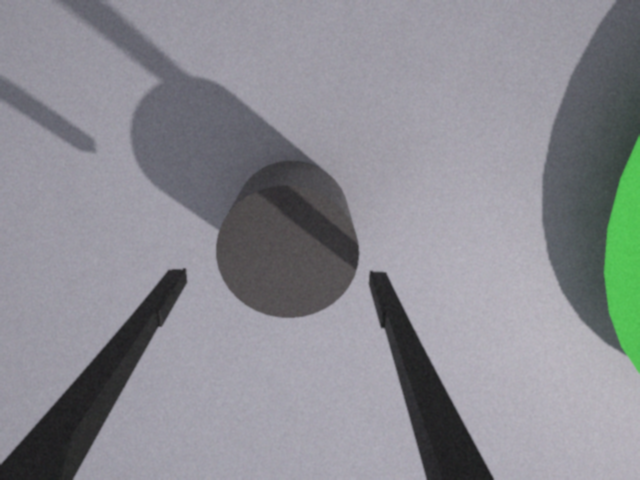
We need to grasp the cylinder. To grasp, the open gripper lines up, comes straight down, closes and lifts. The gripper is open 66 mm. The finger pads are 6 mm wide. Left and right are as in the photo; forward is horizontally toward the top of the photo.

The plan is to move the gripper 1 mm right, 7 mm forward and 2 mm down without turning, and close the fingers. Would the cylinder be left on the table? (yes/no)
yes
